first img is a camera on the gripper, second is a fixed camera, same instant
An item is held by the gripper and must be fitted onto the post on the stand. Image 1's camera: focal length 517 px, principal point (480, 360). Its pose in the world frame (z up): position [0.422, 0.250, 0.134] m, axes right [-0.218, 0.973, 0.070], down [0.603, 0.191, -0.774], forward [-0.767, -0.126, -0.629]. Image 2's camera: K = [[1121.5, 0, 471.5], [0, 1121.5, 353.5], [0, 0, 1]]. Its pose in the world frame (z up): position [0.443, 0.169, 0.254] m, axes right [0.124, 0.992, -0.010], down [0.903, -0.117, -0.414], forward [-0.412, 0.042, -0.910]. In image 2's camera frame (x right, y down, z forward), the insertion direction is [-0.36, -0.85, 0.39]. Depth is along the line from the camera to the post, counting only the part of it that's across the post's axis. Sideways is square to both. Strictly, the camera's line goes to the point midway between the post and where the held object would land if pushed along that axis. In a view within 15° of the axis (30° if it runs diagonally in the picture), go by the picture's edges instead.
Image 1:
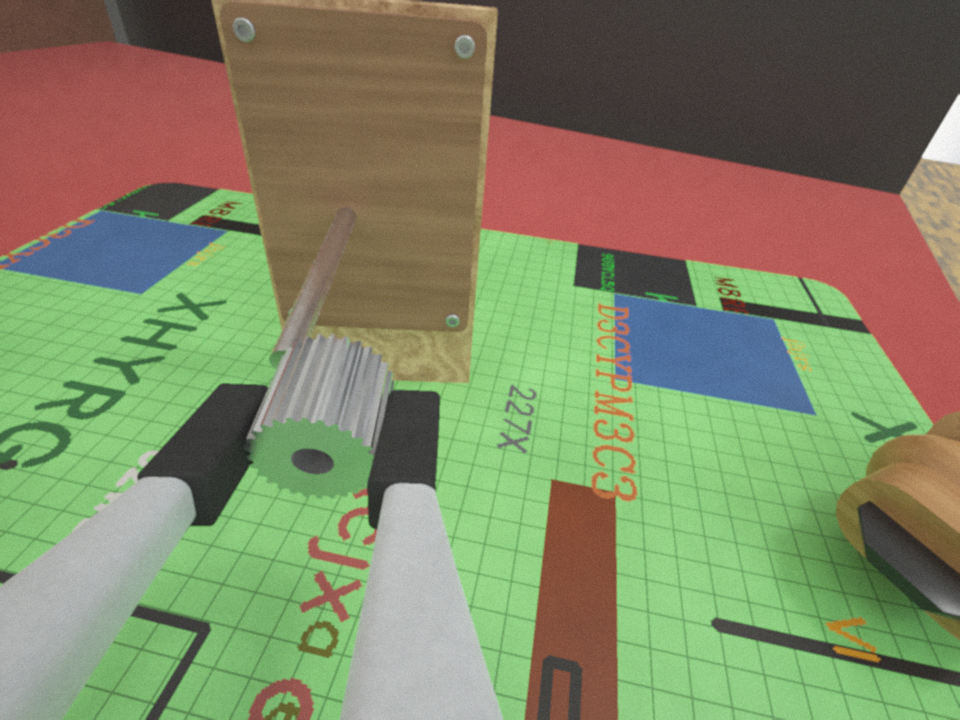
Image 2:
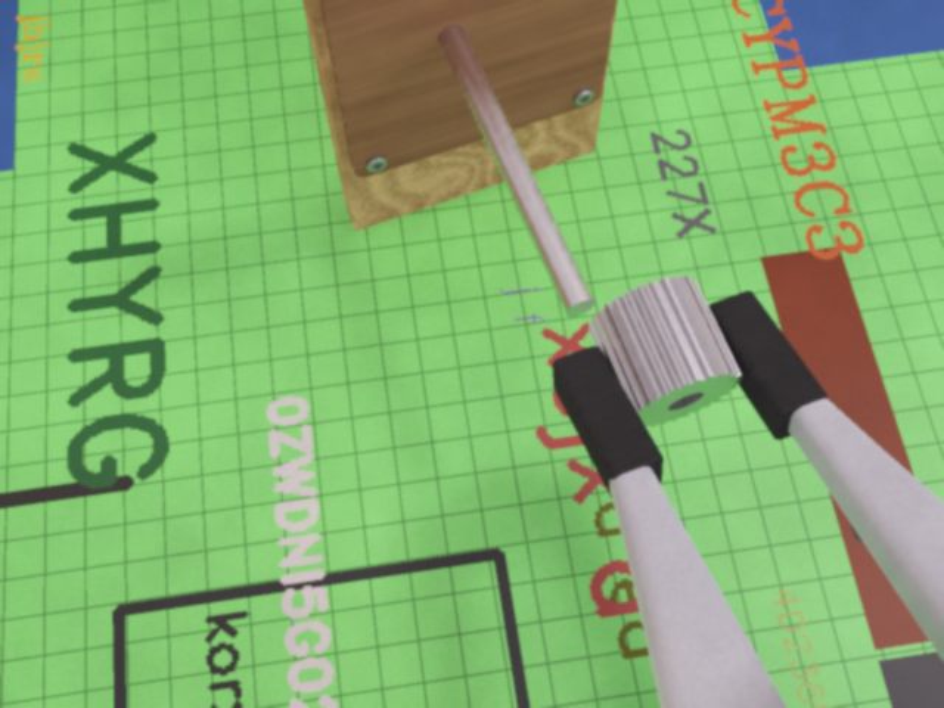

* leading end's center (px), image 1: (337, 377)
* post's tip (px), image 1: (284, 361)
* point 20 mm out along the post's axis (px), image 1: (251, 437)
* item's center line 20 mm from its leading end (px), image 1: (312, 461)
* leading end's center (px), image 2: (642, 306)
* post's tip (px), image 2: (580, 308)
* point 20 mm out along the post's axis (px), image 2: (624, 401)
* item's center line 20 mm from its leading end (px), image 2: (685, 401)
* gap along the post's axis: 4 mm
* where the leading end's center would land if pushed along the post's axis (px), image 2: (634, 290)
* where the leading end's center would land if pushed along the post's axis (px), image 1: (341, 366)
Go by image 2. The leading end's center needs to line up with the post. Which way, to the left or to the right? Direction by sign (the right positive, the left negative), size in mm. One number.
-10
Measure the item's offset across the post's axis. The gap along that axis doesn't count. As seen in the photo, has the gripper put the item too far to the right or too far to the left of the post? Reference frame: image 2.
It has put it too far to the right.
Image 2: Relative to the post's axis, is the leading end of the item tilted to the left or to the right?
right
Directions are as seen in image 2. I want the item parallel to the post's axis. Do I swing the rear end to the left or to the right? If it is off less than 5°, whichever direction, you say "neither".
neither
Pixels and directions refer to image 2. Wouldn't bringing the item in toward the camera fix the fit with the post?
Yes
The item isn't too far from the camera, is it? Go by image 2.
Yes, it is.
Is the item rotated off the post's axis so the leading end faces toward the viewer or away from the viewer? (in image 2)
toward
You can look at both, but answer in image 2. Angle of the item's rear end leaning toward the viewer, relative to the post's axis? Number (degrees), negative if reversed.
-2
